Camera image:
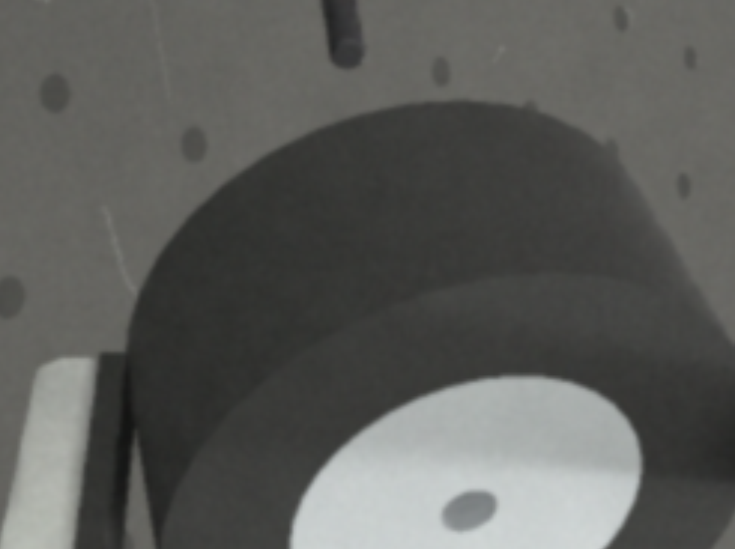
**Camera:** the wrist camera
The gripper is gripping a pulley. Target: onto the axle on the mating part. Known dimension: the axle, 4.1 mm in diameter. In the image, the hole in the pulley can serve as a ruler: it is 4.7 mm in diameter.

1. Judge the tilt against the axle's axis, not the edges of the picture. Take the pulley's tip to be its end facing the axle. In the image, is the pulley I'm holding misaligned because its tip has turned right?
No

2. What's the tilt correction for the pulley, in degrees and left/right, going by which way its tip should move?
8° right

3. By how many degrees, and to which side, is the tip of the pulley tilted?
8° to the left

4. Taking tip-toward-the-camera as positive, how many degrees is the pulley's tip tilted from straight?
3 degrees
